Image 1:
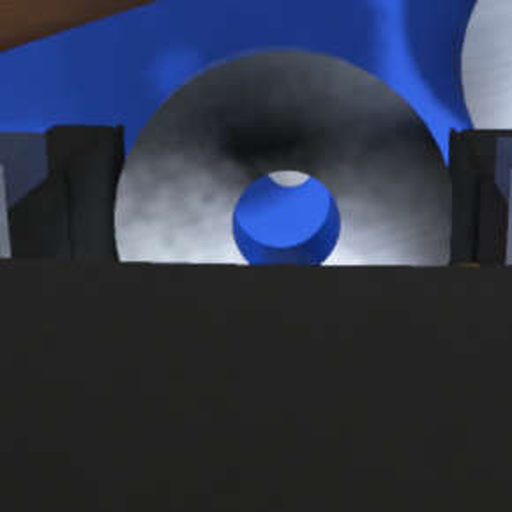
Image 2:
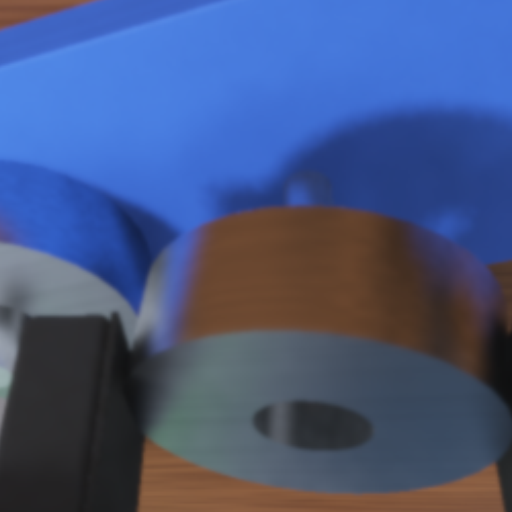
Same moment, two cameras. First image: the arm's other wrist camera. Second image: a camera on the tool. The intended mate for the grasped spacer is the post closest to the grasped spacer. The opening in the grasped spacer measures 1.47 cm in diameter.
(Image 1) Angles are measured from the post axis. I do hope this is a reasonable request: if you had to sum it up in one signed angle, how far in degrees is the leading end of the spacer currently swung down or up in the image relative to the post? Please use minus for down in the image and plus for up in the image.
-3°
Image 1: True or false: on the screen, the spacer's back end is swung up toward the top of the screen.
True
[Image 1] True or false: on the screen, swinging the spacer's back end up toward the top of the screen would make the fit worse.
True
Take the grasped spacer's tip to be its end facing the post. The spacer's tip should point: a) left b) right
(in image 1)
b
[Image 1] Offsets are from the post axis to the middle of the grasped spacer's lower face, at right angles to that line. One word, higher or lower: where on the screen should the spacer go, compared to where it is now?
higher
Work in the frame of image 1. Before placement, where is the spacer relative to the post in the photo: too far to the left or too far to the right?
It's too far to the left.
